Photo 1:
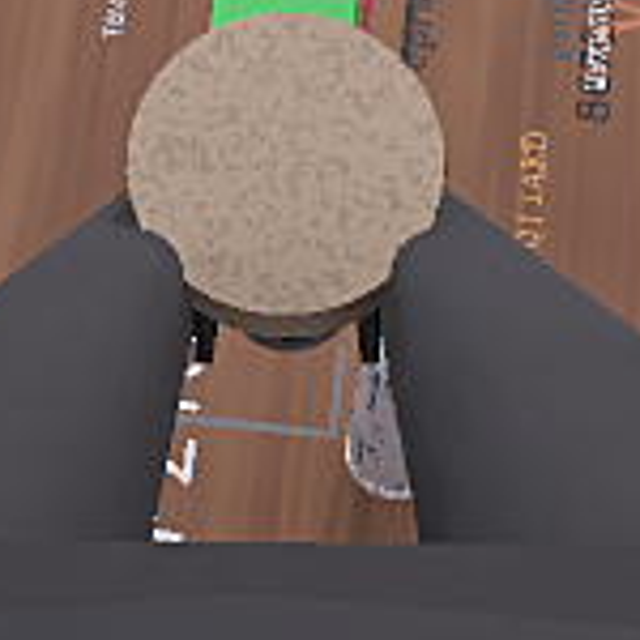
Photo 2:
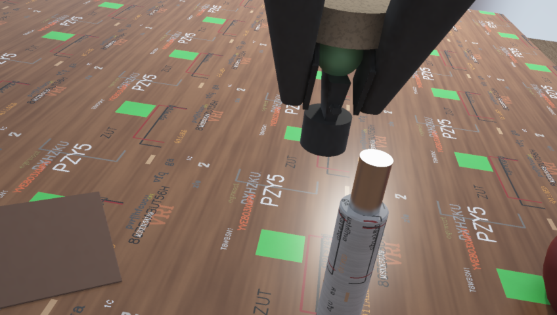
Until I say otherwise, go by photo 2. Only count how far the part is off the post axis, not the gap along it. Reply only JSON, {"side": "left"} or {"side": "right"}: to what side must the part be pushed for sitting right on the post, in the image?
{"side": "right"}
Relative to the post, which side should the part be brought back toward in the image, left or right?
Right
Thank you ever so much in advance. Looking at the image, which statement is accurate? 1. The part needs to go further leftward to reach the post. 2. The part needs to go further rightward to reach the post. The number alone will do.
2
